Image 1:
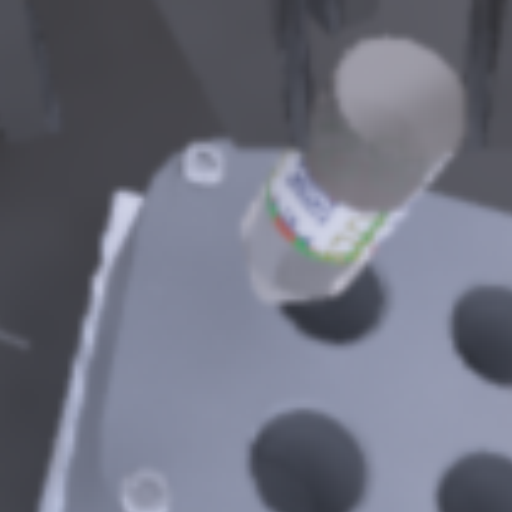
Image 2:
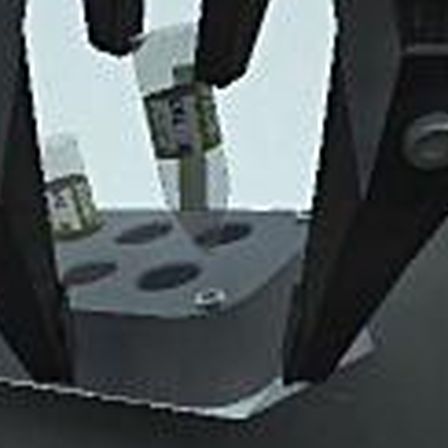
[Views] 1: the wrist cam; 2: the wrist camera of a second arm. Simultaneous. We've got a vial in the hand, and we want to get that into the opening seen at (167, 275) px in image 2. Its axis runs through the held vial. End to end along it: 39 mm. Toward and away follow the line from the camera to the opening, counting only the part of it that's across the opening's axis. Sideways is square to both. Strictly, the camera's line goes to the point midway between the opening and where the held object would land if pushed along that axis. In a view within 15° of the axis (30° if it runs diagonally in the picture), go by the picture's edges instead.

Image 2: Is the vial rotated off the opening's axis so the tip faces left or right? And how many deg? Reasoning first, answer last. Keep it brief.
Tip at (209, 250)
30 mm back along its center line: (175, 85)
If it were straight, that would be at (175, 85)
The difference has a component of 0.0 px left
At about 5.79 px/mm, that's 0.0 / 5.79 = 0.0 mm
Its back end leans asin(0.0 / 30) = 0° that way
Answer: 0 deg
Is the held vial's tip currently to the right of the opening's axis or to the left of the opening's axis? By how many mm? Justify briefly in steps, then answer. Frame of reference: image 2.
Tip at (209, 250), opening at (167, 275)
Gap along the axis ≈ 3.6 mm
Pushed straight in, it lands at (213, 267)
Its miss has a component of 45.9 px right
Scale that way ≈ 5.11 px/mm
Offset = 45.9 / 5.11 = 9.0 mm
Answer: right, 9.0 mm
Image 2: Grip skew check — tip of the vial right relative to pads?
yes
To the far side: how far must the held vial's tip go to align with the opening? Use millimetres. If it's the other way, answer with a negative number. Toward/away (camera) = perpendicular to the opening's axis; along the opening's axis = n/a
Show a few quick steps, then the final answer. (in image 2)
Image 2: tip at (209, 250), opening at (167, 275)
Image 1: tip at (268, 289), opening at (331, 287)
Let g be the gap along the axis, d the offset away from image 2's camera, and s the offset to the right in image 2
s ≈ 9.0 mm
In image 2 it looks 2.7 mm out along the axis: 0.93 g + 0.36 d - 0.01 s = 2.7
In image 1 it looks -5.2 mm across the axis (right is positive): 0.91 d - 0.42 s = -5.2
Solving: g = 3.6 mm, d = -1.6 mm
Answer: 1.6
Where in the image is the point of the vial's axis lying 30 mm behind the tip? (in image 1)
(368, 148)
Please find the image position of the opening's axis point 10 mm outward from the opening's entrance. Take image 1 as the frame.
(363, 247)
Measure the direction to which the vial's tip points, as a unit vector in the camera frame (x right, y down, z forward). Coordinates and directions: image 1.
[-0.37, 0.45, 0.82]
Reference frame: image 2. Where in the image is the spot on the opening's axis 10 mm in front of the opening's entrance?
(156, 226)
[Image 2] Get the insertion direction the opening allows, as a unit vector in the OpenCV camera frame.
[0.21, 0.82, 0.53]
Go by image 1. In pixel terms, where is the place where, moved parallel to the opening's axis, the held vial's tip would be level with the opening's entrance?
(258, 303)
